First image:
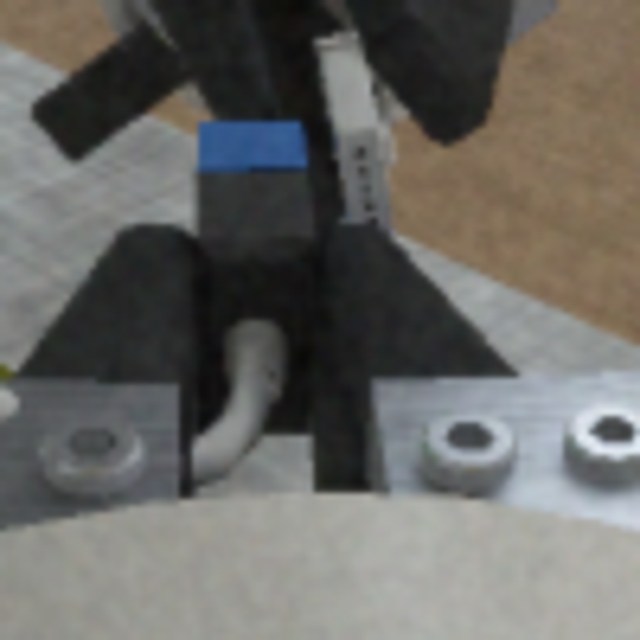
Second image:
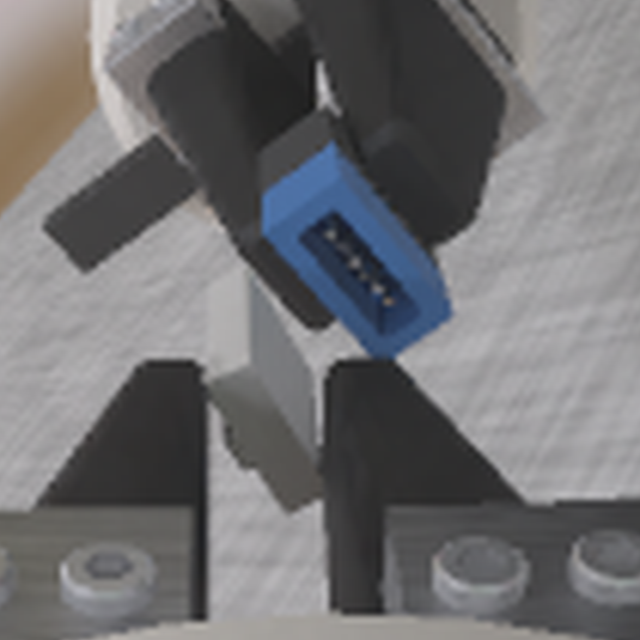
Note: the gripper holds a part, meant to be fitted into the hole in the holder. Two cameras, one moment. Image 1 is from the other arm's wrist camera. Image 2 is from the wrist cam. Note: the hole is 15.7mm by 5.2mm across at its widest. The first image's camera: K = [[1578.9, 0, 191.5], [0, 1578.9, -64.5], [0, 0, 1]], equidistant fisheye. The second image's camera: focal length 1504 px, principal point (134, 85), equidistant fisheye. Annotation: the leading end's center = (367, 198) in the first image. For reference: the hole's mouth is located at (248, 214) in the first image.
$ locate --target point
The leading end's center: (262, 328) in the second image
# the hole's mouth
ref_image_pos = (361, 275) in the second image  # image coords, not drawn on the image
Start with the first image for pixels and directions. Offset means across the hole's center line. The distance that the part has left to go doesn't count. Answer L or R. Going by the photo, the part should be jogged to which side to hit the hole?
L
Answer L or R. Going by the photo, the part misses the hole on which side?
R
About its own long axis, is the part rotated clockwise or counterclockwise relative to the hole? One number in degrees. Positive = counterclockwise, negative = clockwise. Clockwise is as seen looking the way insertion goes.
-10
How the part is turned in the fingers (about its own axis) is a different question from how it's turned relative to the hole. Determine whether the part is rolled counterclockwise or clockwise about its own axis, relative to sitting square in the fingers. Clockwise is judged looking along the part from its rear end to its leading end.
counterclockwise
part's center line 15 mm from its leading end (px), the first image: (354, 132)
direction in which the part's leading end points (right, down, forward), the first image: [-0.01, 0.32, -0.95]
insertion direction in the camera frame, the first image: [-0.01, 0.32, -0.95]
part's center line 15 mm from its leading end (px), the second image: (266, 401)
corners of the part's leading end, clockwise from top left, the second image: (209, 282), (247, 263), (314, 373), (277, 391)
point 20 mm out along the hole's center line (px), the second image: (379, 370)
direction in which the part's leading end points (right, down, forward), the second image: [0.05, -0.32, 0.95]
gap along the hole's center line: 0.1 mm
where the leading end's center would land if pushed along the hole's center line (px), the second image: (262, 328)
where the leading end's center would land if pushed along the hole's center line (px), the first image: (367, 198)
